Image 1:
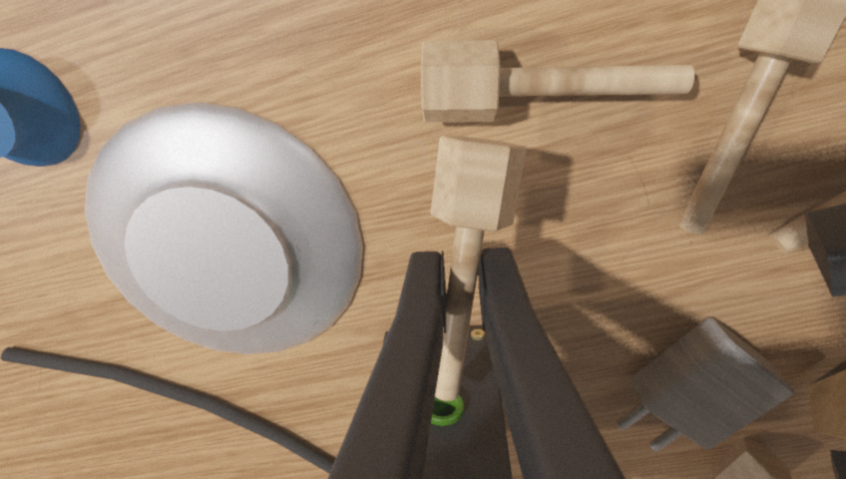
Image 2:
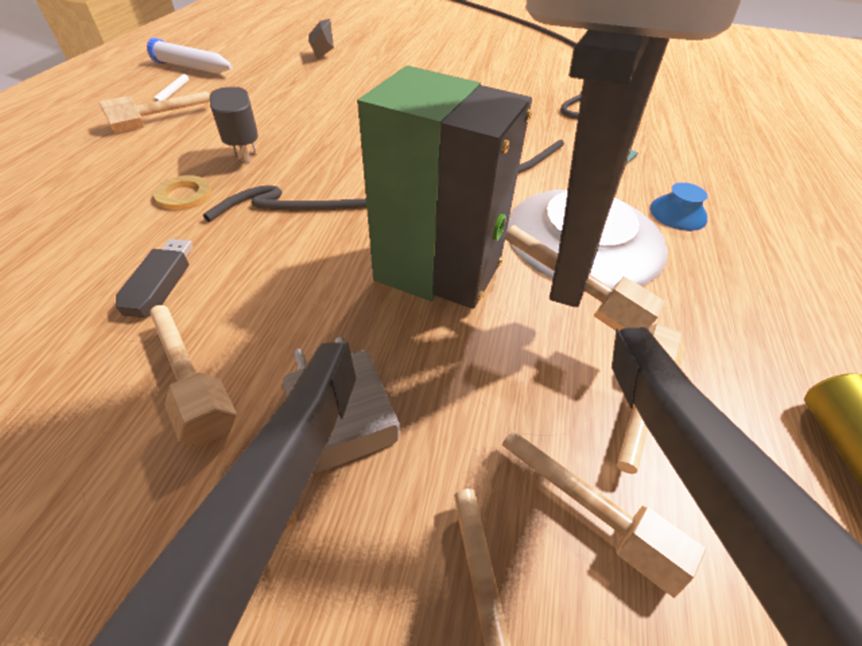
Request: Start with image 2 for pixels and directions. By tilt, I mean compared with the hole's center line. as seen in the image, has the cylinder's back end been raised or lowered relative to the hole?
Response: it's been lowered.
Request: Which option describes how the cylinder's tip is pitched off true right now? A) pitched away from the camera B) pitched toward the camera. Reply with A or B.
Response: A
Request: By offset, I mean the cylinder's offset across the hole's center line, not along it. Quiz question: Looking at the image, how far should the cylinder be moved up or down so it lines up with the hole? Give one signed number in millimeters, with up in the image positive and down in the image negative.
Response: +1 mm
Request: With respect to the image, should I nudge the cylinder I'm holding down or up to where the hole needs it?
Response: up
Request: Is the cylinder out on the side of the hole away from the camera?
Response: No
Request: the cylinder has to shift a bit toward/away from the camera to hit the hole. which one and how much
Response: away, 1 mm
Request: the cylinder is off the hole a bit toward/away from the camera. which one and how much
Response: toward, 1 mm
